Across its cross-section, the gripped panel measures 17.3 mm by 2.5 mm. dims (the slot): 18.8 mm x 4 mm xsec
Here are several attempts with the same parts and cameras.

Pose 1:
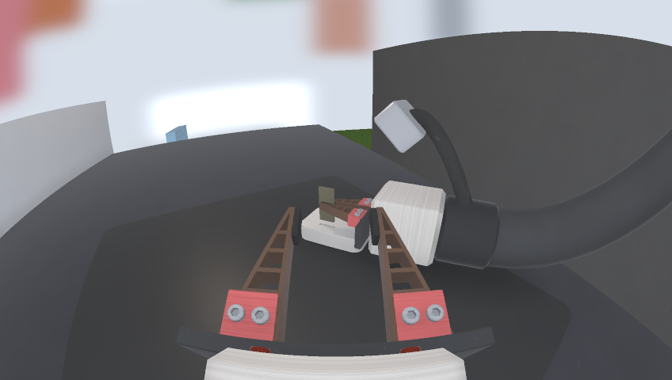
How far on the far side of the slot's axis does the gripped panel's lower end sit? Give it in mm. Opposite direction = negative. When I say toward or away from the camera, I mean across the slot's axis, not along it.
0.0
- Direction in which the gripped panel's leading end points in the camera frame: [0.01, 0.92, 0.39]

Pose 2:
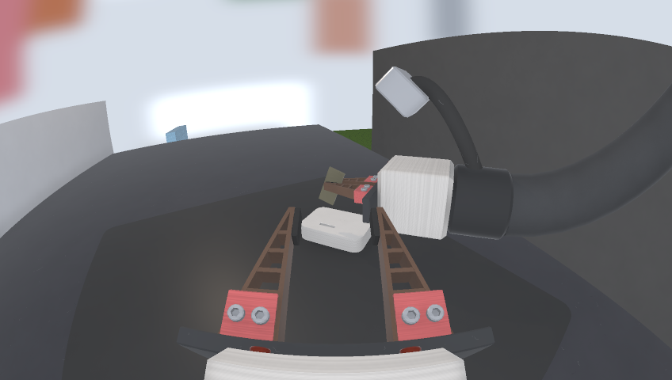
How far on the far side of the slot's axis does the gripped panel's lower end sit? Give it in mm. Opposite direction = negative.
2.1
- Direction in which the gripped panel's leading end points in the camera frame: [-0.31, 0.81, 0.50]

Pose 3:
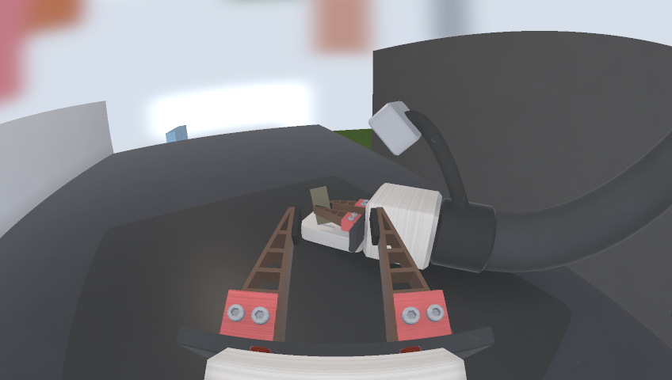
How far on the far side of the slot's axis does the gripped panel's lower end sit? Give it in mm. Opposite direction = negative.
-7.2
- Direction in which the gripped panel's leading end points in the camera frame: [0.19, 0.97, 0.16]

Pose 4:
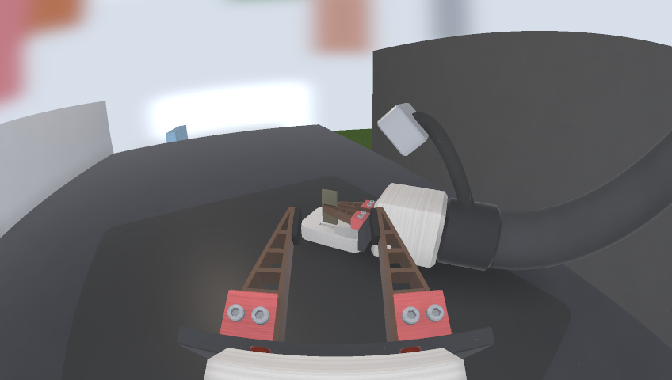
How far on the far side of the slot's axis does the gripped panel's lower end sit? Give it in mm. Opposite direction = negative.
0.2
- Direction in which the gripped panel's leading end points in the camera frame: [0.00, 0.92, 0.39]

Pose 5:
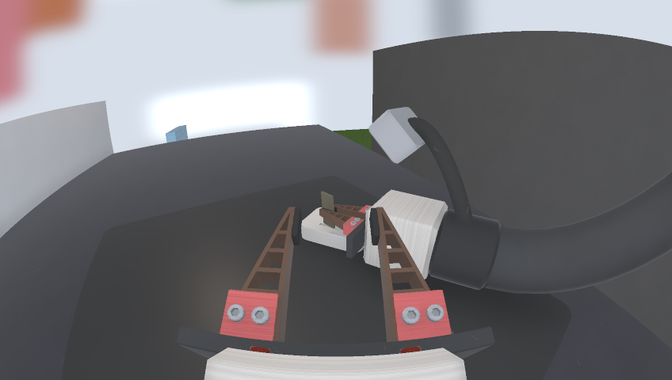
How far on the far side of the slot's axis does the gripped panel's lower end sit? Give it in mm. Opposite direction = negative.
-1.1
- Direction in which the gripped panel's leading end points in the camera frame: [0.05, 0.91, 0.42]

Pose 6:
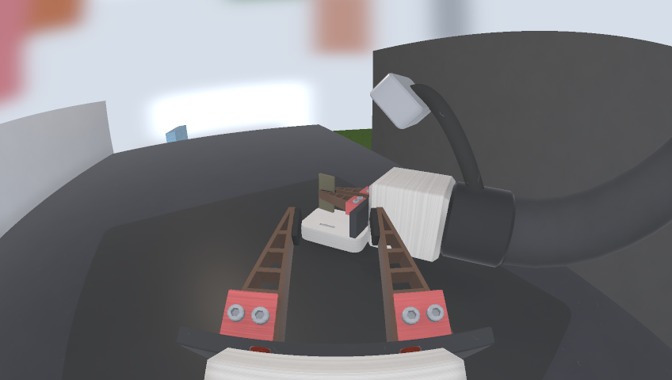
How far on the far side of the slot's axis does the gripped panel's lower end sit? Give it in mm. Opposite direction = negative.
-10.5
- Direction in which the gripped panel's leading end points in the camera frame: [-0.02, 0.90, 0.44]
